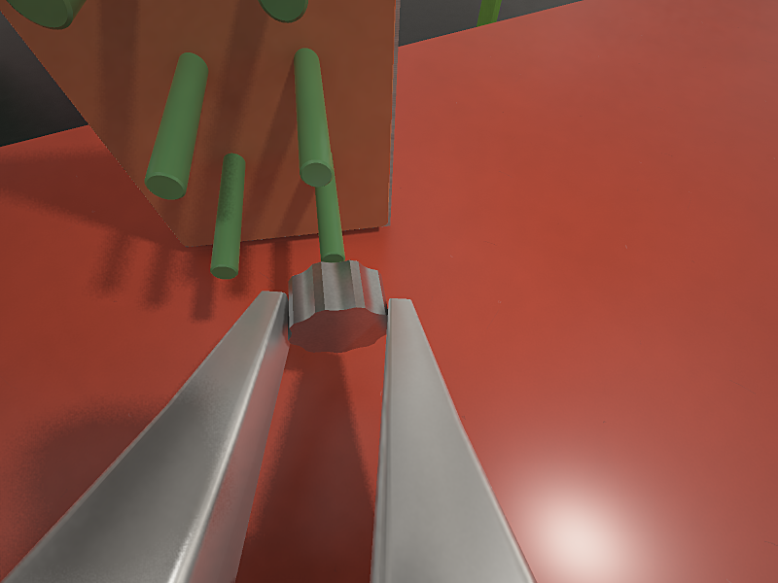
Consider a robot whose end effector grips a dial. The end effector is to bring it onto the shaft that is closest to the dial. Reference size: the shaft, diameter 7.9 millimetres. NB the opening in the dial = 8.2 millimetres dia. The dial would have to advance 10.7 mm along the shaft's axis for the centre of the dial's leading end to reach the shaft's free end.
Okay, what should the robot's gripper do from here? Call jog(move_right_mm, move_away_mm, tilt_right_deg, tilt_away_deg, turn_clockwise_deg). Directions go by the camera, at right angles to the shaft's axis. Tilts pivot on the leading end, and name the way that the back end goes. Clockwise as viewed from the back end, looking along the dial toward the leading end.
jog(-0.1, -0.1, 0, 0, 0)
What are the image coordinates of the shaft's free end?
(333, 260)
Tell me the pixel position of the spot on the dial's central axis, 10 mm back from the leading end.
(339, 316)
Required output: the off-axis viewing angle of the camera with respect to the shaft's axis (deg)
53
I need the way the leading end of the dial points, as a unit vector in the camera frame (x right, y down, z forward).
[-0.17, -0.85, 0.49]
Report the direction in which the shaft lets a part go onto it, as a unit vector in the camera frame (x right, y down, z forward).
[-0.17, -0.85, 0.49]
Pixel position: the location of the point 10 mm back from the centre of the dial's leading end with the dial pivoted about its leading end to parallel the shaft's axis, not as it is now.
(339, 316)
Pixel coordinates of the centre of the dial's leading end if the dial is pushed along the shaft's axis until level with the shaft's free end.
(333, 260)
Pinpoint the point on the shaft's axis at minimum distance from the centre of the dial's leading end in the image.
(336, 288)
